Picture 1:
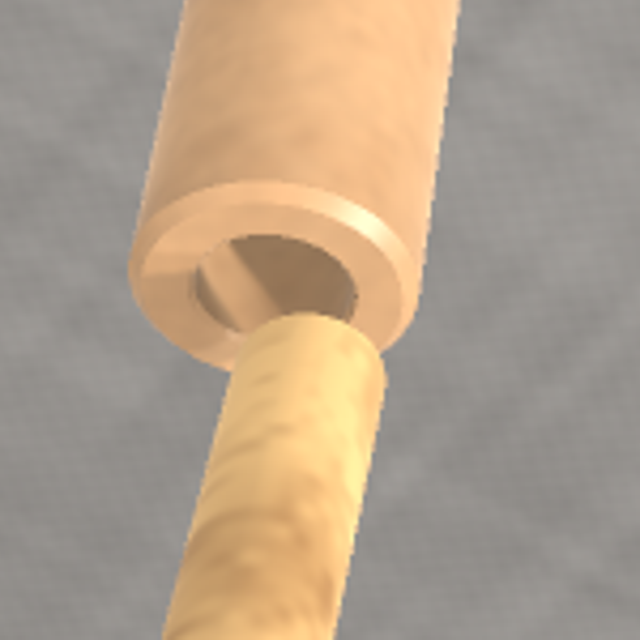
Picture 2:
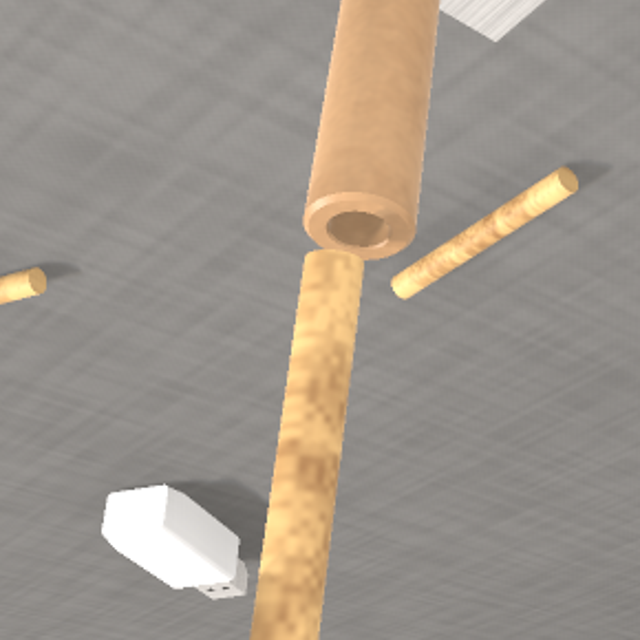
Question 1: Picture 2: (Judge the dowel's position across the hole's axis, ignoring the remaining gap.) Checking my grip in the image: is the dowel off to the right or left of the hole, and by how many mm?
Left, 1 mm
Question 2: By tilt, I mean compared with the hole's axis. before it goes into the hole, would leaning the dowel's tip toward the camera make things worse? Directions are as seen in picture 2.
yes
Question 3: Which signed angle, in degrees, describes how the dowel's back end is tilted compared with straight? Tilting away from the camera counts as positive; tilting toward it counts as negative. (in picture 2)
+12.9°
